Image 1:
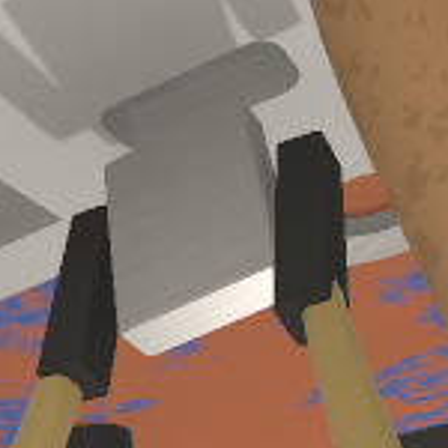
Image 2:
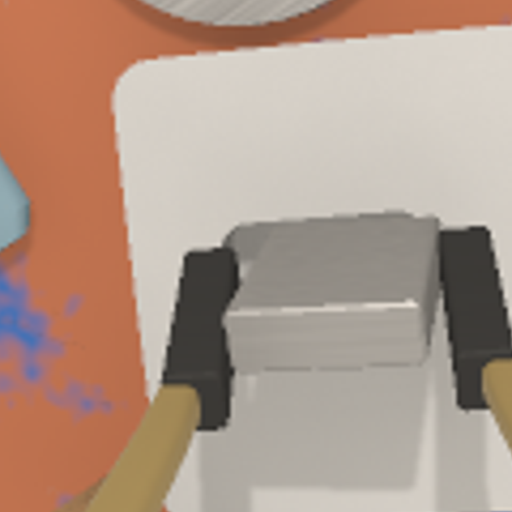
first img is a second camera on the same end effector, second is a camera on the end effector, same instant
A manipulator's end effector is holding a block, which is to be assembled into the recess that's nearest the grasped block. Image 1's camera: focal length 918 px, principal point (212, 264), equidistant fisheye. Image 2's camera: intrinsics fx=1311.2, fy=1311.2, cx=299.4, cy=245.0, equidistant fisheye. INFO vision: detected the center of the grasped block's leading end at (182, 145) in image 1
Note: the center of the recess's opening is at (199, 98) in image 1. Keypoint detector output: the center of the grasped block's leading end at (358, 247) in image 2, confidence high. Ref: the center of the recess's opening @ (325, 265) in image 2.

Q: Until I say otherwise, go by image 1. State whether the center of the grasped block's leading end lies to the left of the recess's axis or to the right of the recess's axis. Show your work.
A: Leading end at (182, 145), recess at (199, 98)
Gap along the axis ≈ 4.9 mm
Pushed straight in, it lands at (178, 121)
Its miss has a component of 25.4 px to the left
Scale that way ≈ 5.98 px/mm
Offset = 25.4 / 5.98 = 4.2 mm
Answer: Left

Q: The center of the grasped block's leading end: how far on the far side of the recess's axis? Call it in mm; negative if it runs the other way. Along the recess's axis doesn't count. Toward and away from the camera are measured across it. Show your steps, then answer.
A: Leading end at (182, 145), recess at (199, 98)
Gap along the axis ≈ 4.9 mm
Pushed straight in, it lands at (178, 121)
Its miss has a component of 18.7 px further from the camera
Scale that way ≈ 3.48 px/mm
Offset = 18.7 / 3.48 = 5.4 mm
Answer: 5.4

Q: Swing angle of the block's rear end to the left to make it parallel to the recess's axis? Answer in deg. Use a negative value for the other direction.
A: 0

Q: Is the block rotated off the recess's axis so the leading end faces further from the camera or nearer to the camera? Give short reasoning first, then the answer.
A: If it were straight, the block would be seen about 56° from end-on
It's seen about 45° from end-on
Its rear end leans 56 - 45 = 11° nearer to the camera, so its leading end points further from the camera
Answer: Further
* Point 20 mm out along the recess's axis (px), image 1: (219, 202)
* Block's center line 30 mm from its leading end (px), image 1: (205, 289)
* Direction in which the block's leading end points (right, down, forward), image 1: [-0.14, -0.78, 0.61]
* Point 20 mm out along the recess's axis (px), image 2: (311, 290)
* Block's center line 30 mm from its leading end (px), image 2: (328, 326)
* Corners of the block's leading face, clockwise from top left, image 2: (274, 228), (438, 217), (442, 267), (280, 276)
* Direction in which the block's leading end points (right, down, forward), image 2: [0.17, -0.35, 0.92]
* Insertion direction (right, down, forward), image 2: [0.12, -0.16, 0.98]
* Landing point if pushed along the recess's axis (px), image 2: (360, 242)

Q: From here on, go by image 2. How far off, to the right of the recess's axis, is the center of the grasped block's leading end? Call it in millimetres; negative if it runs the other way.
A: 5.6

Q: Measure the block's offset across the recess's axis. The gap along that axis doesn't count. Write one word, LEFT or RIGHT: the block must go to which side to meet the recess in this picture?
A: LEFT

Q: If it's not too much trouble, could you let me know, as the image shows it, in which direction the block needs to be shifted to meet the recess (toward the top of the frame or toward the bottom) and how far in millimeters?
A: Toward the bottom of the frame, 3.9 mm

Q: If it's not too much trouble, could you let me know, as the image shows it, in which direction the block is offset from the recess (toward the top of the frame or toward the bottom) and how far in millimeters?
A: Toward the top of the frame, 3.9 mm
